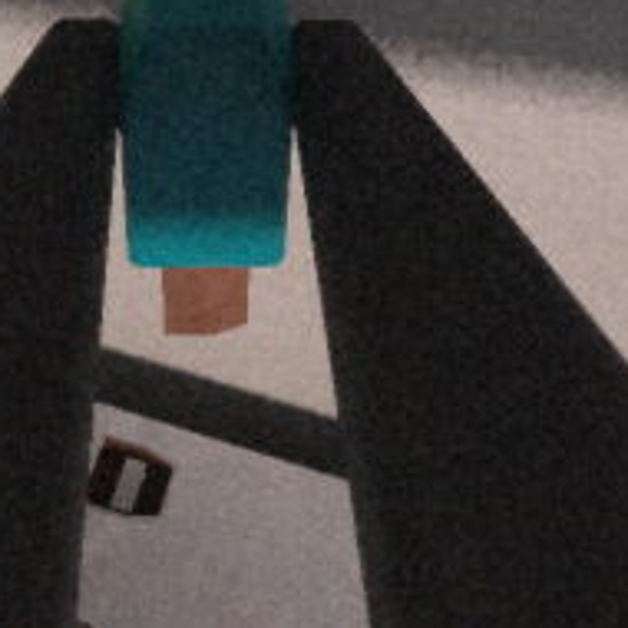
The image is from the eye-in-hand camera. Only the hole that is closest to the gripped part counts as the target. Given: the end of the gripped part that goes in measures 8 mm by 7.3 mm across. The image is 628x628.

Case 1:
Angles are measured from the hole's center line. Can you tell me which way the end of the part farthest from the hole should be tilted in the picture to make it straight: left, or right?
Right
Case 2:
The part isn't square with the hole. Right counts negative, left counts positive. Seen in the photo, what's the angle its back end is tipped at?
8°
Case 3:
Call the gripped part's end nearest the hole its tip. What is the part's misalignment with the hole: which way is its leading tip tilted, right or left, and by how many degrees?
Right, 8 degrees
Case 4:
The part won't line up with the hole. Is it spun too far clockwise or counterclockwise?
It's spun 15° too far counterclockwise.
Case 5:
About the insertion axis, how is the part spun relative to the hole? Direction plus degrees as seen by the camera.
CCW 15°
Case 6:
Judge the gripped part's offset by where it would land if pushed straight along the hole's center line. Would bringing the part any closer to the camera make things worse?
Yes
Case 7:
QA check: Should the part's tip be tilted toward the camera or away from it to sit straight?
The tip should be tilted 10° toward the camera.
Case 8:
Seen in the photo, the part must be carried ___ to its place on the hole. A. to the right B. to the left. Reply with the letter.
B
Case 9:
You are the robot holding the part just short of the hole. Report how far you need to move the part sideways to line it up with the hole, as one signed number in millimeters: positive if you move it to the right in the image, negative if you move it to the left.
-3.1 mm
